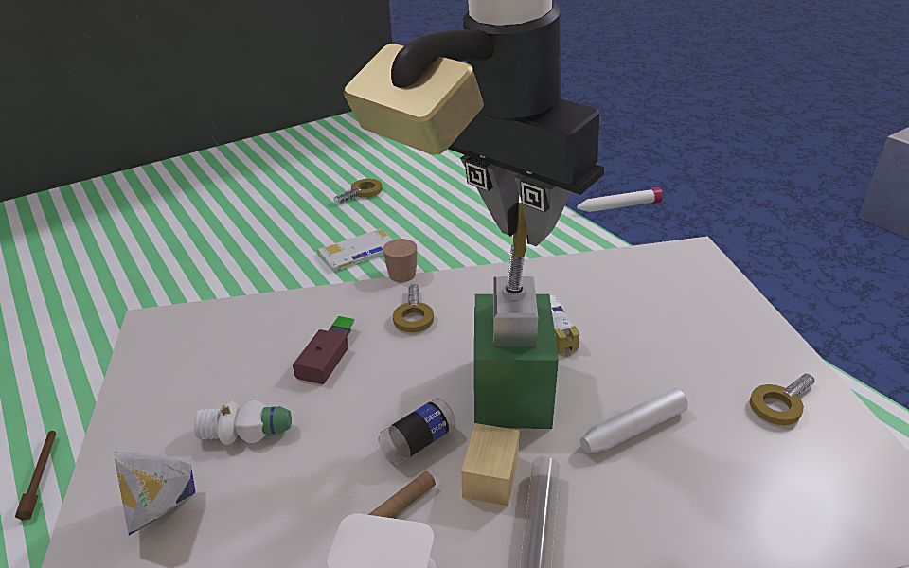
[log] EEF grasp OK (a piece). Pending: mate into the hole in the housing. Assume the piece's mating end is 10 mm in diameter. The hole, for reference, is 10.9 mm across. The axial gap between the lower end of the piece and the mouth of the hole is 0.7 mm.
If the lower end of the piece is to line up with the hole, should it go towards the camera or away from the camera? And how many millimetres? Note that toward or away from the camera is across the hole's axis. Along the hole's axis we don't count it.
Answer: Towards, 0.3 mm
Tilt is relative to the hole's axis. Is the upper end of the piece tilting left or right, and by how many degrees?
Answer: Right, 4.1 degrees
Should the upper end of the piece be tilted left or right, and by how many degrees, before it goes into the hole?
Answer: Left, 4.1 degrees
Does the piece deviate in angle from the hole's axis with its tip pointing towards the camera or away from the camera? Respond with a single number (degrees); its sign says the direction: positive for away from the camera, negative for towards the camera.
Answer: -6.0
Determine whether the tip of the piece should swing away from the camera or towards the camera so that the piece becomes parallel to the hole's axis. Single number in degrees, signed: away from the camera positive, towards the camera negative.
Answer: 6.0
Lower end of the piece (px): (513, 287)
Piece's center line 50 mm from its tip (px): (521, 220)
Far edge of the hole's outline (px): (514, 283)
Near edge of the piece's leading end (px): (513, 290)
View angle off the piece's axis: 59.9 deg
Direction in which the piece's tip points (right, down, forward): [-0.06, 0.86, 0.51]
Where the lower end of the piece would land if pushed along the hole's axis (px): (513, 288)
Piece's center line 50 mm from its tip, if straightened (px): (515, 224)
